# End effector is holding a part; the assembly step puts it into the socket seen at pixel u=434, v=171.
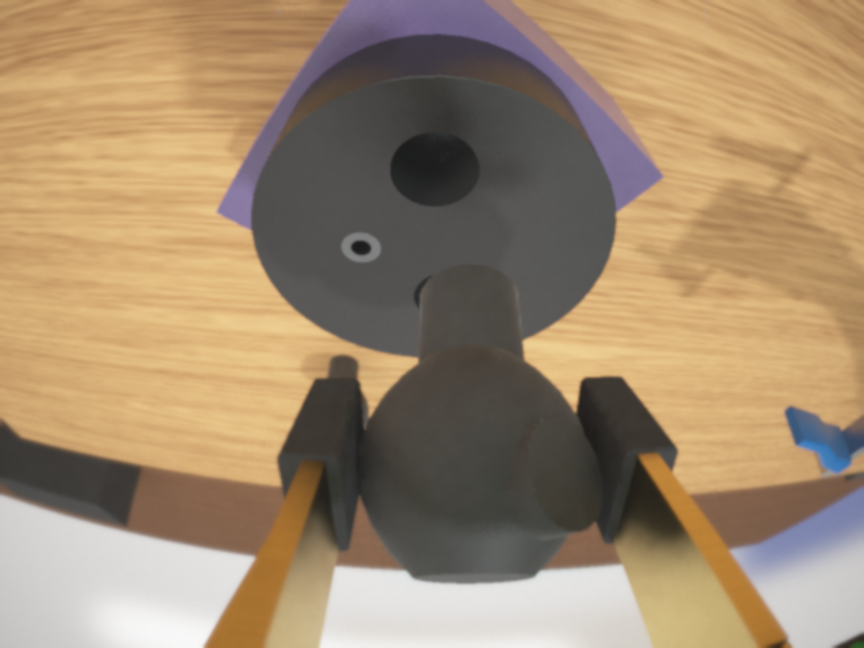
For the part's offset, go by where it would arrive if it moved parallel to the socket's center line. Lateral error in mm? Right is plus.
8 mm
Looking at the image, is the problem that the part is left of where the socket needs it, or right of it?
It's right of it.
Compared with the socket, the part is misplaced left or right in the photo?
Right
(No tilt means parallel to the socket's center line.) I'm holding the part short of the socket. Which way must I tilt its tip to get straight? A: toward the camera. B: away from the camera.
B
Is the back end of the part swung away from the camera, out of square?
Yes
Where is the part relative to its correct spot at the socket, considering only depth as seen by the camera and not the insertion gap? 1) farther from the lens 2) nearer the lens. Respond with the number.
1
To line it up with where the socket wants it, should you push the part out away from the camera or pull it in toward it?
Pull in
